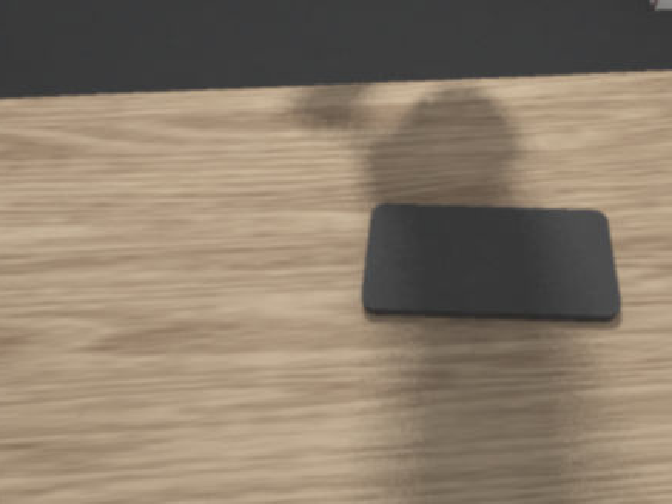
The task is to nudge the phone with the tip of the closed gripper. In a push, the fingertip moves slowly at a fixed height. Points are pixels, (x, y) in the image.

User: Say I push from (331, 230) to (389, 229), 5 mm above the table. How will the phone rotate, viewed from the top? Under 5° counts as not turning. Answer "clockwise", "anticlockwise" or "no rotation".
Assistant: no rotation
